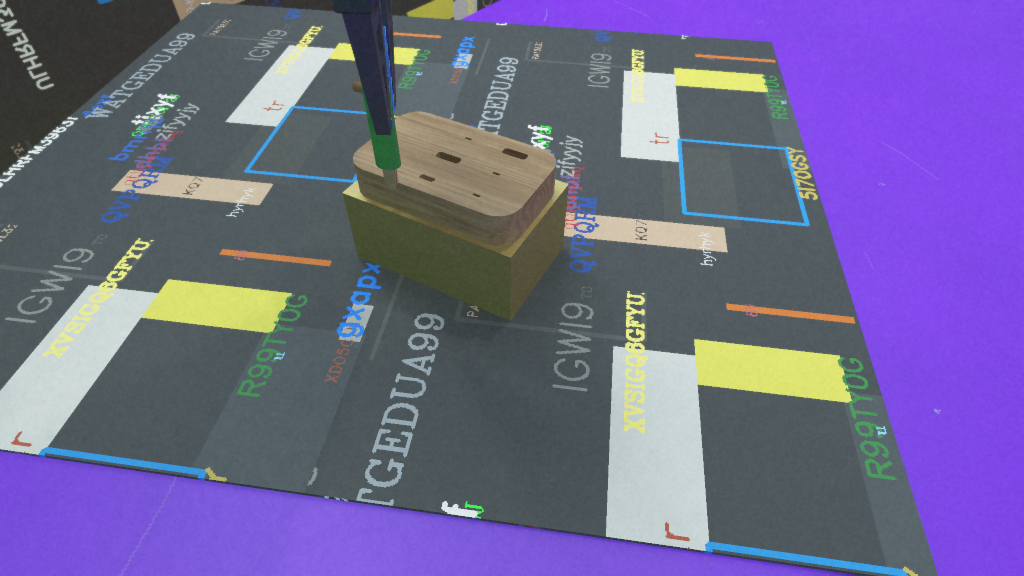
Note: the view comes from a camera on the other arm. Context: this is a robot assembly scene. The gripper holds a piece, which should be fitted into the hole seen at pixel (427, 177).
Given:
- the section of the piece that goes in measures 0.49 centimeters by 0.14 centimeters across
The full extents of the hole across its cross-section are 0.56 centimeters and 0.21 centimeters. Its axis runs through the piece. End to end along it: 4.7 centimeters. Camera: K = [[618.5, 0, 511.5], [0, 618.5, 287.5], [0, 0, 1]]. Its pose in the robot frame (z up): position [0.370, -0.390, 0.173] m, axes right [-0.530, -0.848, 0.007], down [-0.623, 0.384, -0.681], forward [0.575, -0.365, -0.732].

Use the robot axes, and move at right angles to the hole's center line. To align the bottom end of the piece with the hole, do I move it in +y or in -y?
-y
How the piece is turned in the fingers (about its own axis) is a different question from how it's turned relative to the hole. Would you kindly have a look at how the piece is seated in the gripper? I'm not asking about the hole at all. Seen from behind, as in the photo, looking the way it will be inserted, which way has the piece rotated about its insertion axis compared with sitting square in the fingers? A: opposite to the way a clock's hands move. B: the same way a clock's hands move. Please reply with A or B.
B
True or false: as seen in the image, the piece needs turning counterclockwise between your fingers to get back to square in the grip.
True
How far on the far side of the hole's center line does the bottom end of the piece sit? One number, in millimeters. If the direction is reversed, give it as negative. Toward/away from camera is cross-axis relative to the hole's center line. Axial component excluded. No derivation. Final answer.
-4.1
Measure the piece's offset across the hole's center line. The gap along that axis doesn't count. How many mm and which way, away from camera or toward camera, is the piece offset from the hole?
4.1 mm toward the camera.
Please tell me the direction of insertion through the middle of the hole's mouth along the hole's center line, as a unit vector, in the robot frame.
[0.00, 0.00, -1.00]
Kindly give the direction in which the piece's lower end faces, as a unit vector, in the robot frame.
[0.00, 0.00, -1.00]
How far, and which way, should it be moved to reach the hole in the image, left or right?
11.8 mm right
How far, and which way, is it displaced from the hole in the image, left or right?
11.8 mm left
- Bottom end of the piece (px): (392, 187)
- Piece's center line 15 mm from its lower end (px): (386, 149)
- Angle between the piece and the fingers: 2.0°
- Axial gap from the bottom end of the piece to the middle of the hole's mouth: 0.6 mm
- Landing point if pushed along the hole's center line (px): (392, 189)
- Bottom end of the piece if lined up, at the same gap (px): (427, 176)
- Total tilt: 0.0°
